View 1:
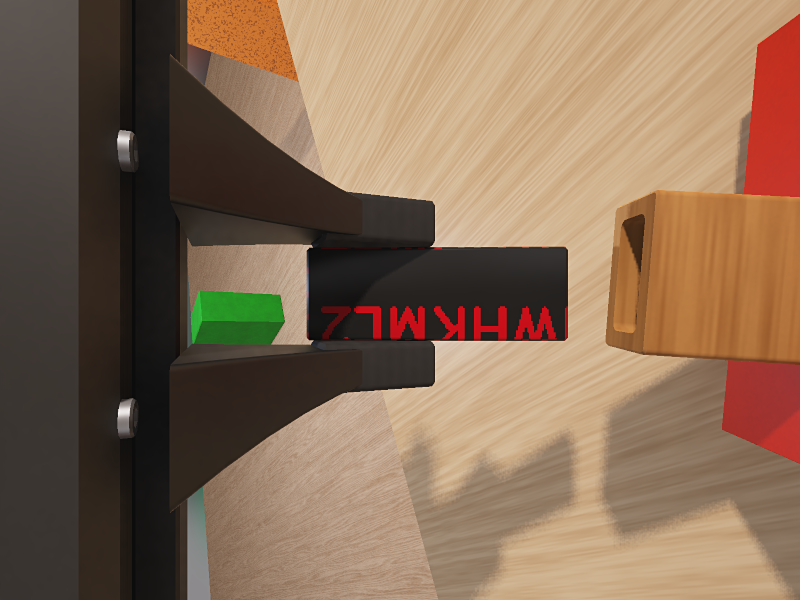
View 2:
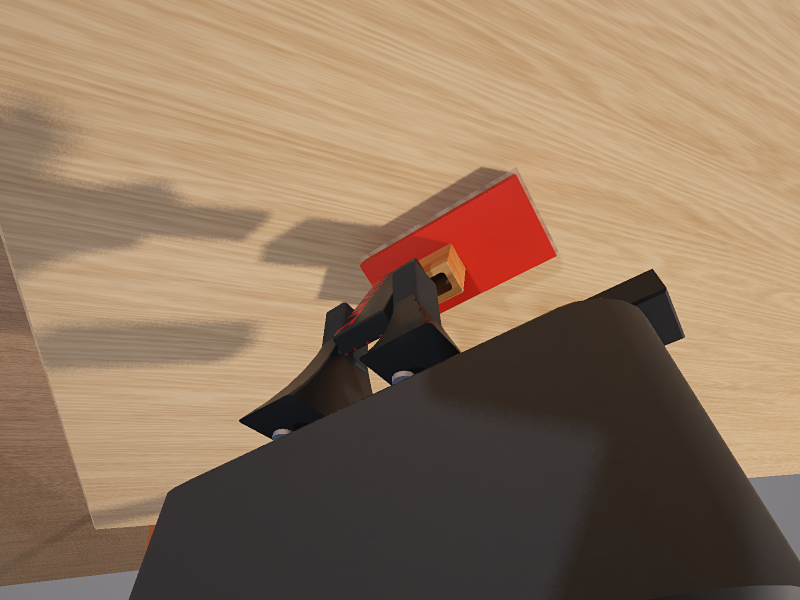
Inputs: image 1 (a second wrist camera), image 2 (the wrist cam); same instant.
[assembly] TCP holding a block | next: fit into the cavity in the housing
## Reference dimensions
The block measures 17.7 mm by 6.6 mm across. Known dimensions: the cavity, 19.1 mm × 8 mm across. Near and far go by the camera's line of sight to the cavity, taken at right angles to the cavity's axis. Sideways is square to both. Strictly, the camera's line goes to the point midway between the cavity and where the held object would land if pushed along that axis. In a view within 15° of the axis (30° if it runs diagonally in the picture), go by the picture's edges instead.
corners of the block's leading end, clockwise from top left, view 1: (558, 253), (567, 248), (567, 338), (558, 336)
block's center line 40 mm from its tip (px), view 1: (356, 294)

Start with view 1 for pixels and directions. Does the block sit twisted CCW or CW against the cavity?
It sits twisted 2° CCW.

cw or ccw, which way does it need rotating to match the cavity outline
cw

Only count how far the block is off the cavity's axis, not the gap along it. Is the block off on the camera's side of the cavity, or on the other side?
the other side

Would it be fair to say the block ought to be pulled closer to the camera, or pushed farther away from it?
pulled
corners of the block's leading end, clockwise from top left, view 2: (379, 280), (415, 258), (424, 271), (387, 292)
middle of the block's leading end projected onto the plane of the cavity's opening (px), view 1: (598, 296)
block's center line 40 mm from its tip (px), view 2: (371, 320)
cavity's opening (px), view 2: (426, 291)
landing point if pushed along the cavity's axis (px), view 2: (404, 270)
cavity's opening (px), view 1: (628, 274)
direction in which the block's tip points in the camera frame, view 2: [0.21, -0.40, 0.89]
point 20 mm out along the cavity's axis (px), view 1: (506, 267)
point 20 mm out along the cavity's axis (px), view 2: (420, 309)

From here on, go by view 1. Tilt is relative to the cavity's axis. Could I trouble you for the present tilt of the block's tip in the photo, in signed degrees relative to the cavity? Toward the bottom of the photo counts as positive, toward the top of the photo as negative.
-4°
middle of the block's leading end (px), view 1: (562, 294)
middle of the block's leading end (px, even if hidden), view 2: (401, 275)

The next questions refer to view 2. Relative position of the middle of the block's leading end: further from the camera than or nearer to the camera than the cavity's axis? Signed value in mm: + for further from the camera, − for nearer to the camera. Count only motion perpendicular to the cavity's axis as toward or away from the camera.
-3.8

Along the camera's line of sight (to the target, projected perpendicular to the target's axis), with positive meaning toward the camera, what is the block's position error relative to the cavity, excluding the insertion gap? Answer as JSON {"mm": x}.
{"mm": 3.8}
